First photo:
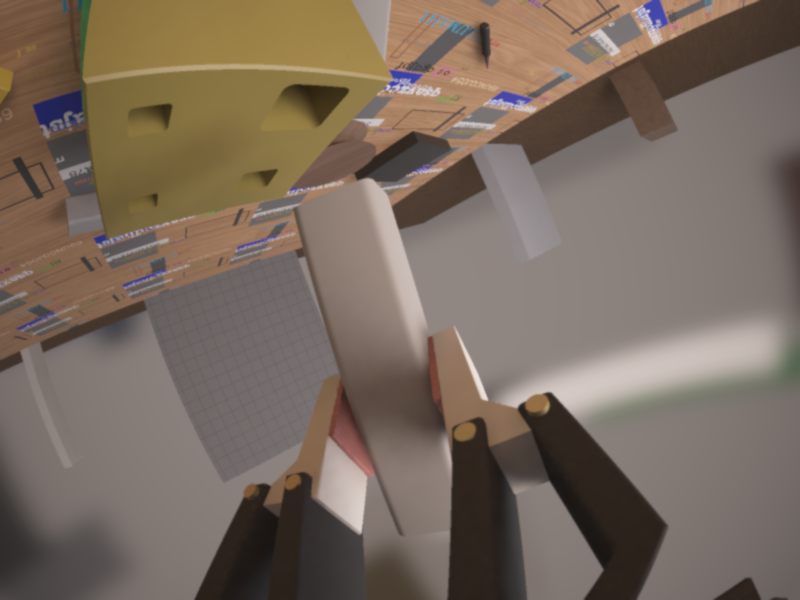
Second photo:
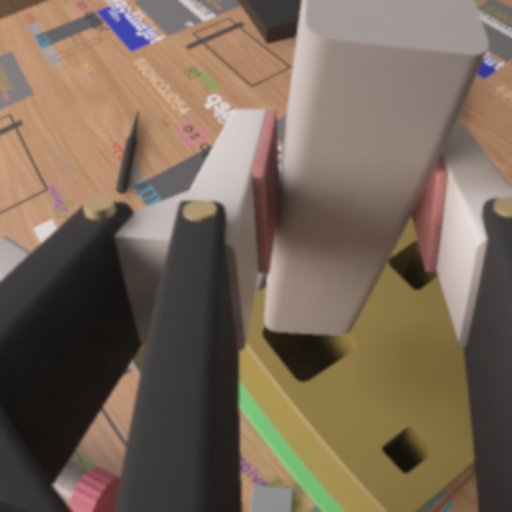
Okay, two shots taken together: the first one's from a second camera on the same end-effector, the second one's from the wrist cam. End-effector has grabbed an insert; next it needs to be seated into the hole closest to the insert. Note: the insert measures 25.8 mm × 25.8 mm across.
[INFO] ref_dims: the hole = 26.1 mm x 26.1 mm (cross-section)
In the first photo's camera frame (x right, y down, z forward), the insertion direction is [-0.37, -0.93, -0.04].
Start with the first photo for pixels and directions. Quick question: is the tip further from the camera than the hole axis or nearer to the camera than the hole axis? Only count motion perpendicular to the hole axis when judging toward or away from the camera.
Nearer

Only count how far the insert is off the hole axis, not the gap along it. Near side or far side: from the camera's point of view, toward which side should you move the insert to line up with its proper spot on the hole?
Far side
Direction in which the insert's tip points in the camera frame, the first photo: [-0.29, -0.96, 0.00]
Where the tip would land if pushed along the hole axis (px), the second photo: (305, 340)
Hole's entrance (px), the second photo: (308, 339)
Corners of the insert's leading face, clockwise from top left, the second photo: (268, 253), (351, 259), (353, 335), (263, 330)
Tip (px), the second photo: (309, 294)
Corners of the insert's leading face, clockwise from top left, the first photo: (288, 209), (369, 176), (389, 197), (322, 222)

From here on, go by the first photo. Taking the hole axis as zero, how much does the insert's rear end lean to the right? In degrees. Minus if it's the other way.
-5
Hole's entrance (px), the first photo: (304, 108)
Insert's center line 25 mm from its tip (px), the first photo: (364, 277)

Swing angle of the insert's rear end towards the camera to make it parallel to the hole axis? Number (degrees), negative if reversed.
-2

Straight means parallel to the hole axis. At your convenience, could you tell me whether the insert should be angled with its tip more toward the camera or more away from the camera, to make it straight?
Toward
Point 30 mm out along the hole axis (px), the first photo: (331, 181)
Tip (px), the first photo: (342, 202)
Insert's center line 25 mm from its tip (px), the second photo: (320, 257)
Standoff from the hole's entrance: 38.4 mm
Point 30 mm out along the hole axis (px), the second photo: (312, 304)
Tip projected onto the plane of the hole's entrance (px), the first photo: (306, 106)

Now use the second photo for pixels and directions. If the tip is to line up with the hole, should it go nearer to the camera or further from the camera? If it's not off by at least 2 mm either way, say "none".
none
